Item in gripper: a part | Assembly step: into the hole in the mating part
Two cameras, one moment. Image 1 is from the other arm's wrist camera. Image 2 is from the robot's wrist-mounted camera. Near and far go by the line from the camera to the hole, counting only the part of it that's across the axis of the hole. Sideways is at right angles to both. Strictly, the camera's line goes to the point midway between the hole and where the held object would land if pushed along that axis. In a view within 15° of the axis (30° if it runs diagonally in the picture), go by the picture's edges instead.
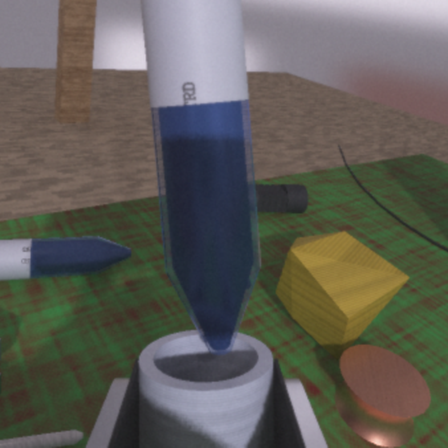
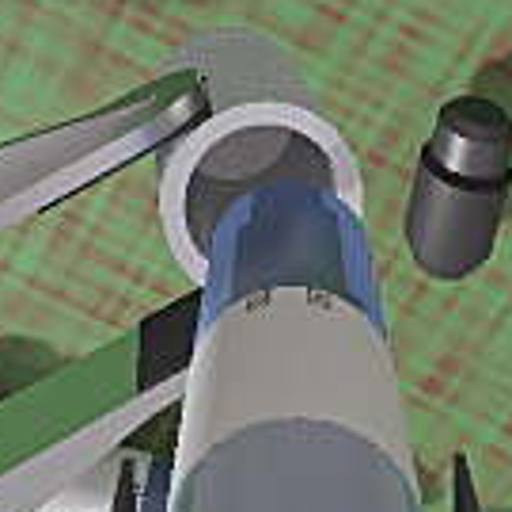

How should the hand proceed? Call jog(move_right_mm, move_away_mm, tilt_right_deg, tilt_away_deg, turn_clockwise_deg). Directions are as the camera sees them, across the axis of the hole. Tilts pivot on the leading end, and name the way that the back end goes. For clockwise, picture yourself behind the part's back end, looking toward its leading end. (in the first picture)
jog(-3.5, -2.6, 4, 6, 0)
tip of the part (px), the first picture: [220, 348]
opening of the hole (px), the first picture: [205, 355]
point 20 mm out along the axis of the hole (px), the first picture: [204, 270]
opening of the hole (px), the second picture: [263, 203]
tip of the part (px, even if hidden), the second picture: [289, 215]
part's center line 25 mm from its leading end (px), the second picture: [290, 275]
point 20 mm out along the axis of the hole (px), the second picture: [280, 249]
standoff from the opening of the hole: 0.5 mm
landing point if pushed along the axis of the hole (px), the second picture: [288, 214]
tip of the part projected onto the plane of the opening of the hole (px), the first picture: [220, 350]
